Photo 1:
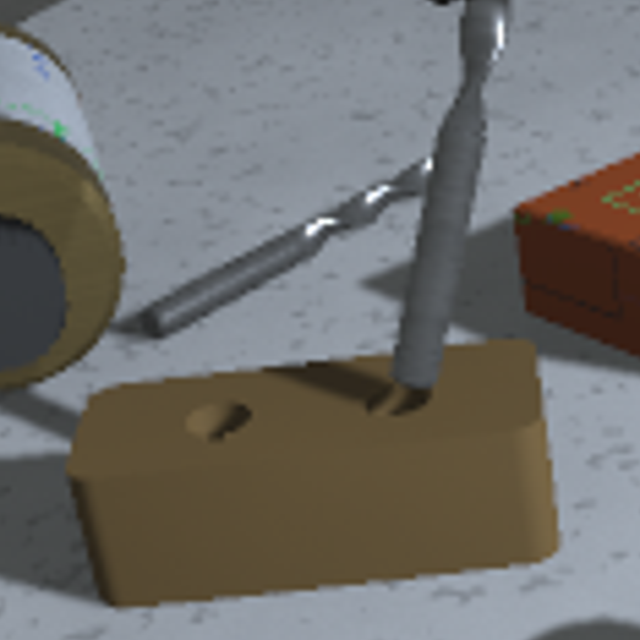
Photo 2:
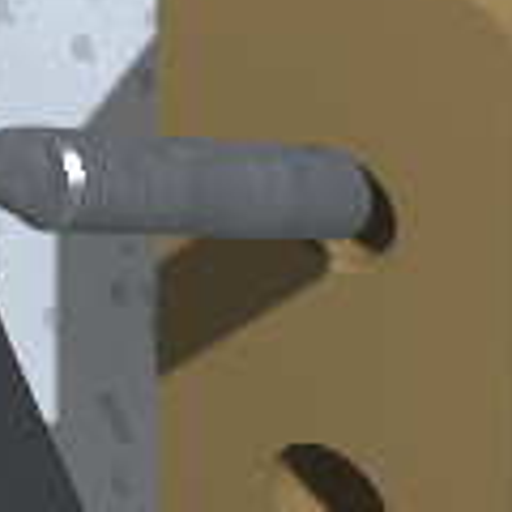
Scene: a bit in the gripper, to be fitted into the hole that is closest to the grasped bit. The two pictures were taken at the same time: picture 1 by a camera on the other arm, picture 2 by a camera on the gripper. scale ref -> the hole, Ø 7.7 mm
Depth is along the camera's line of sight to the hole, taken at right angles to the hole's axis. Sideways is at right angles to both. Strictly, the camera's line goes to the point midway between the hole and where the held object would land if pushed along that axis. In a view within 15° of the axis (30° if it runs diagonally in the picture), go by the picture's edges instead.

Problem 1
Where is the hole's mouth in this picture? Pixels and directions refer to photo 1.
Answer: (395, 398)
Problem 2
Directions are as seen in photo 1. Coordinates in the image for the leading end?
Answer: (412, 382)
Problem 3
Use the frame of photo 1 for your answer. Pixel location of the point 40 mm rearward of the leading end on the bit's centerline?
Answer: (480, 45)
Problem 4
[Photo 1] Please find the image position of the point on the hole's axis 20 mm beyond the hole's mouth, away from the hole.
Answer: (370, 243)
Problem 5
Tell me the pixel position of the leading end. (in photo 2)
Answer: (334, 193)
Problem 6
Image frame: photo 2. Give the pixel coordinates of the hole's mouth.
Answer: (330, 209)
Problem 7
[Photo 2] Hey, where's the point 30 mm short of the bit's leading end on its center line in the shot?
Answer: (39, 178)
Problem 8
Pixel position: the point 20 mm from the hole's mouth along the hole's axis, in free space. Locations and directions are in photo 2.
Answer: (197, 332)
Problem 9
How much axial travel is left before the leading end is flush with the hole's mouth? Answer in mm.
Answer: 2 mm
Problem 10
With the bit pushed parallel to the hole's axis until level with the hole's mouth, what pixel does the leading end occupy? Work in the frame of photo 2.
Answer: (348, 180)
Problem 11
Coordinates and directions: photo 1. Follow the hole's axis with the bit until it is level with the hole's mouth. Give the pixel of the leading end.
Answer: (415, 400)
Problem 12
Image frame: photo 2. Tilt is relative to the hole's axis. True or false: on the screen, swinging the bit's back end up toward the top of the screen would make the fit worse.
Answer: True
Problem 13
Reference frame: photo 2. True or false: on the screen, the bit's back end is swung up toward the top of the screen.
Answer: True
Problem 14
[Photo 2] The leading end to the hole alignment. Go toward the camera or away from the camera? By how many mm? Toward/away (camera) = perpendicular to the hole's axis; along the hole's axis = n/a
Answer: away, 3 mm
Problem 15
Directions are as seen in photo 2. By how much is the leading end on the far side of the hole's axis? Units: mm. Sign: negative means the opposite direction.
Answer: -3
